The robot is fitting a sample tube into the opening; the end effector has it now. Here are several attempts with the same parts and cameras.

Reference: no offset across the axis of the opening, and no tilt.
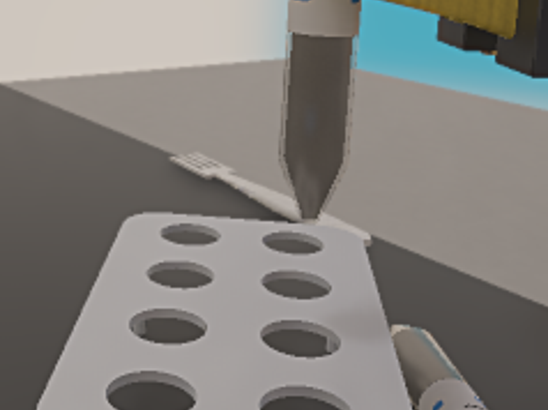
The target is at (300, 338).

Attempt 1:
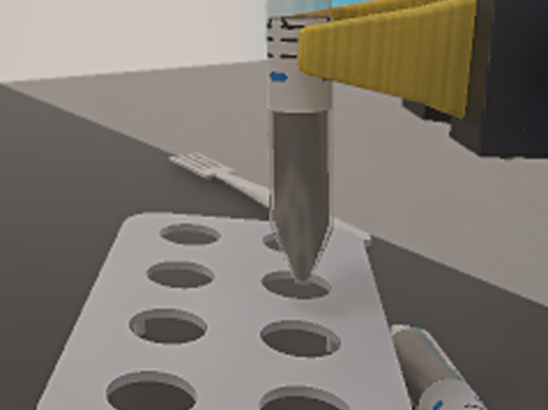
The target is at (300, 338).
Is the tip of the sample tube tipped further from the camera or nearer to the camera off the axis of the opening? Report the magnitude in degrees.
Nearer, 3°
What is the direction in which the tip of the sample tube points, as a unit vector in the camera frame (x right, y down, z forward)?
[0.03, 0.99, 0.11]

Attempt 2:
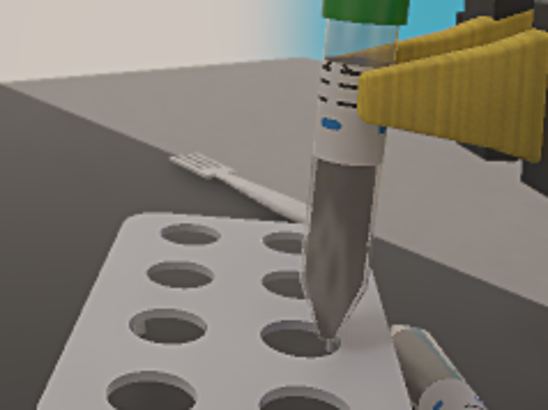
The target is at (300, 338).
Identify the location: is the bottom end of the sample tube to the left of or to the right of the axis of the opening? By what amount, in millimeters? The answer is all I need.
Right, 6 mm
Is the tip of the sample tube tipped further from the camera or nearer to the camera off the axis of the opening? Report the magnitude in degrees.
Nearer, 2°
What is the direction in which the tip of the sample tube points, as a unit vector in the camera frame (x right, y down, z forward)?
[-0.08, 0.99, 0.15]

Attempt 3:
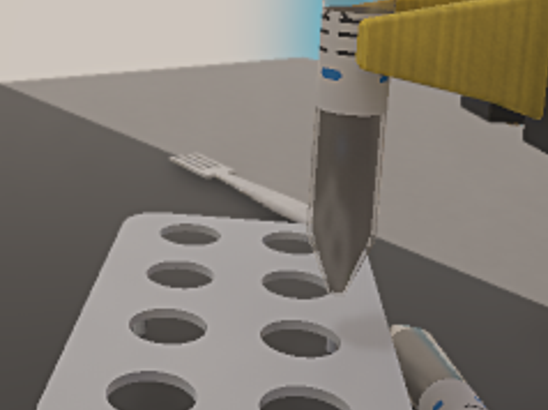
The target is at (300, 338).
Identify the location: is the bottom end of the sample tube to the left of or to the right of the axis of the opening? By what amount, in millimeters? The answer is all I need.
Right, 7 mm
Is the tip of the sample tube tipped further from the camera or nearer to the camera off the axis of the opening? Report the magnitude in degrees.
0°
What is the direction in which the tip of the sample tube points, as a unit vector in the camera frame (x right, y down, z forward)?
[-0.04, 0.98, 0.17]

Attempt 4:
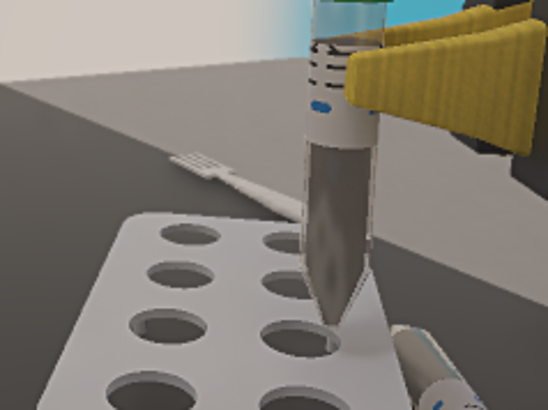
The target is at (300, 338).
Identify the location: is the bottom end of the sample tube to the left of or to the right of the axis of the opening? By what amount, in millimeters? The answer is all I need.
Right, 7 mm
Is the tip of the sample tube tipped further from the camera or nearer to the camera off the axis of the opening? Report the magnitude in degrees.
Nearer, 1°
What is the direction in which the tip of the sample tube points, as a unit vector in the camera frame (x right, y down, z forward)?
[-0.02, 0.99, 0.15]

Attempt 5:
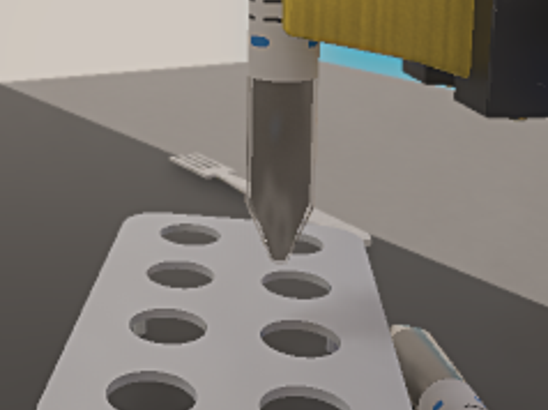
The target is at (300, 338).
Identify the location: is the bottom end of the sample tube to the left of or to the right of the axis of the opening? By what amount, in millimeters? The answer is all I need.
Left, 6 mm
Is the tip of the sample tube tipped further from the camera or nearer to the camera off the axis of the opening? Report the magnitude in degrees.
Further, 1°
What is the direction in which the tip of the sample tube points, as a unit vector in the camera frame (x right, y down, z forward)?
[0.00, 0.98, 0.18]

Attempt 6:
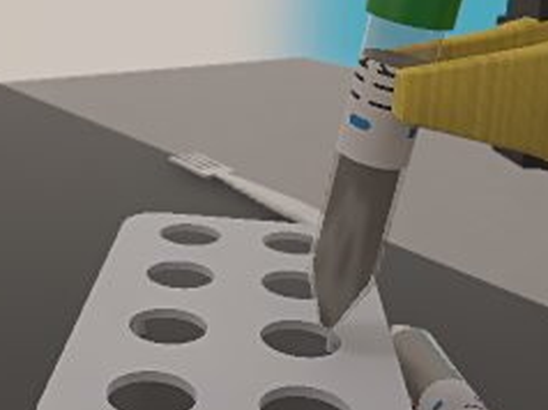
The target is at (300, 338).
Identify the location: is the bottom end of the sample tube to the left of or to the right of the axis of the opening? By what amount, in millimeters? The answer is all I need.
Right, 6 mm
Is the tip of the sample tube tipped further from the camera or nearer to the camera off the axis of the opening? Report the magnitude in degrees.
Further, 5°
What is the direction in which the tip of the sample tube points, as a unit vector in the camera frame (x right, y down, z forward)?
[-0.18, 0.94, 0.28]

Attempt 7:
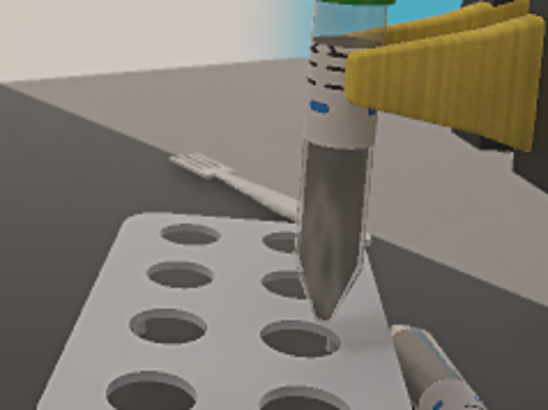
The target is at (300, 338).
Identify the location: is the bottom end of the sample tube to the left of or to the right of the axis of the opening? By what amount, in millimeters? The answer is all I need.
Right, 5 mm
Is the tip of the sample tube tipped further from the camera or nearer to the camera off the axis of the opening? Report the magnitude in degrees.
Further, 2°
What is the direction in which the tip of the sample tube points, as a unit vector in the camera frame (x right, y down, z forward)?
[-0.04, 0.98, 0.20]
